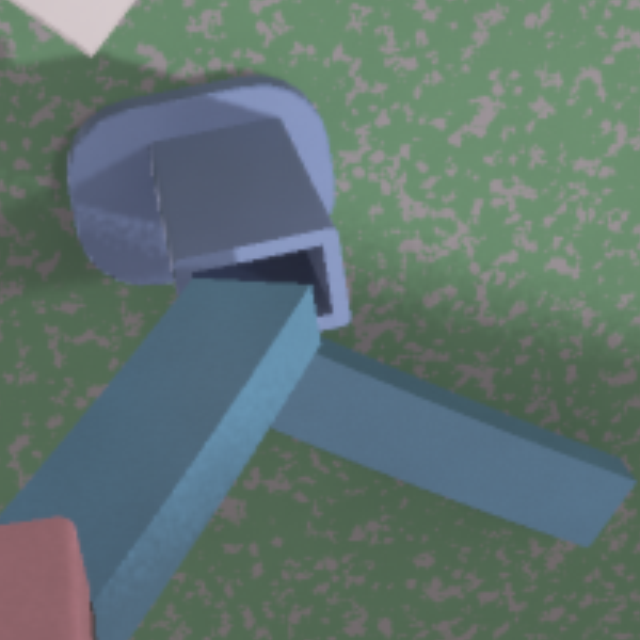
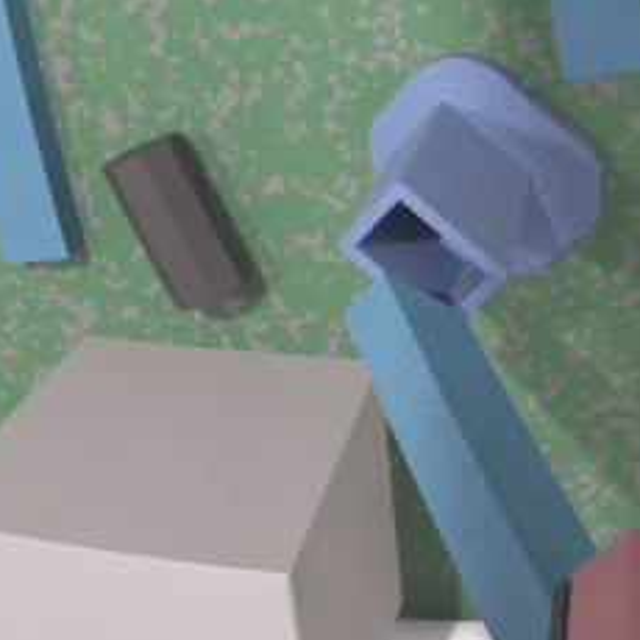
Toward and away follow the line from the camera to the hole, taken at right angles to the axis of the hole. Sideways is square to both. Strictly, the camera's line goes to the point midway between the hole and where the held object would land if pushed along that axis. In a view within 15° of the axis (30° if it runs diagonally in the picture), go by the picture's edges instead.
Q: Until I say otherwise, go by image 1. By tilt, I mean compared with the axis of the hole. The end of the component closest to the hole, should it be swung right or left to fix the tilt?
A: It should be swung left.
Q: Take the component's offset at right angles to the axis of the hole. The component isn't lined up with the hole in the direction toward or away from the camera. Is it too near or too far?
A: Too near
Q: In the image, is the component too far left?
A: Yes
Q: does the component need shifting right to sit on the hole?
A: yes
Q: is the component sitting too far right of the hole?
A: no
